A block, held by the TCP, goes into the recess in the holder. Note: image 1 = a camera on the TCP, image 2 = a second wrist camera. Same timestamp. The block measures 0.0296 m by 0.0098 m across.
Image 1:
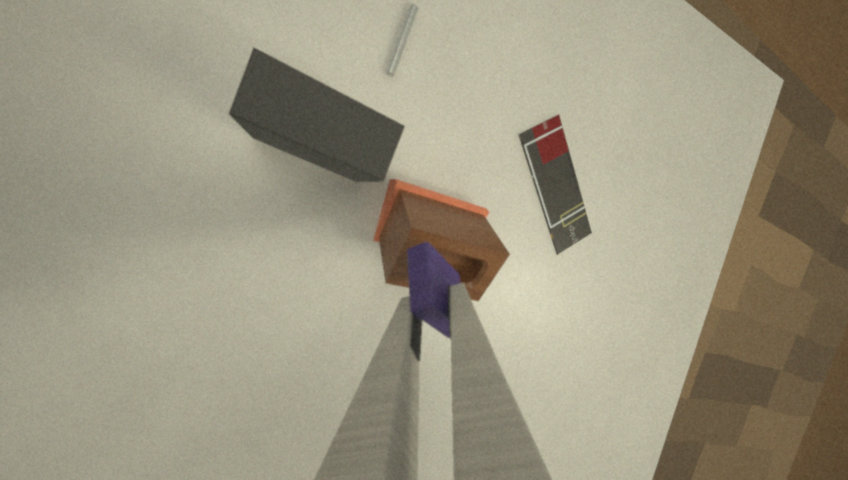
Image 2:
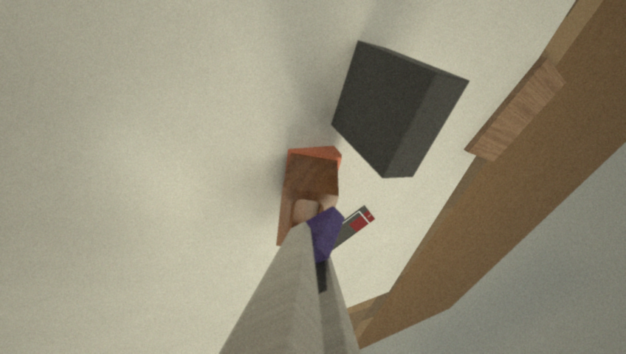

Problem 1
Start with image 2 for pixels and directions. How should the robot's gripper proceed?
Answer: Swing the block's tail end 17° to the right, pivoting on its leading end. Roll it 34° anticlockwise, as seen from its tail end. Shift the block 9.4 mm to the left and 12.9 mm further from the camera. Then guide it straight in.

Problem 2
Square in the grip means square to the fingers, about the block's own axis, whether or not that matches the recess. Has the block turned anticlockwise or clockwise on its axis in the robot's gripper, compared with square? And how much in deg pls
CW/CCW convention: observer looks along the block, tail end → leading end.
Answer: 13° anticlockwise
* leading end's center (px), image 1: (434, 262)
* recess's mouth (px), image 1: (448, 268)
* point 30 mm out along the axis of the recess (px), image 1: (468, 316)
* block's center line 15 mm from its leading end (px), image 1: (437, 293)
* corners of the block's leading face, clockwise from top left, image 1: (408, 248), (426, 241), (457, 273), (441, 279)
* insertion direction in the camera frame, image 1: [-0.19, -0.56, 0.80]
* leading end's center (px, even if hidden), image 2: (320, 221)
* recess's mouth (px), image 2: (304, 223)
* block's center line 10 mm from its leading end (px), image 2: (314, 234)
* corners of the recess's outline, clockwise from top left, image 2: (295, 200), (321, 204), (312, 243), (289, 239)
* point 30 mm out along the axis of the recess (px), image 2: (299, 266)
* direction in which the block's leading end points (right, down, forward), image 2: [0.35, -0.52, 0.78]
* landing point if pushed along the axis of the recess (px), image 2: (321, 209)
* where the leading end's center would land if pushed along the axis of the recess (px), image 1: (429, 248)

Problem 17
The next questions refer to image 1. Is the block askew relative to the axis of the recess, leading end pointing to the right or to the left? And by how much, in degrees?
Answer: 11° right

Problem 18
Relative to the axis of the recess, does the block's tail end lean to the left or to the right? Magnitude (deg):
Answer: 11° left
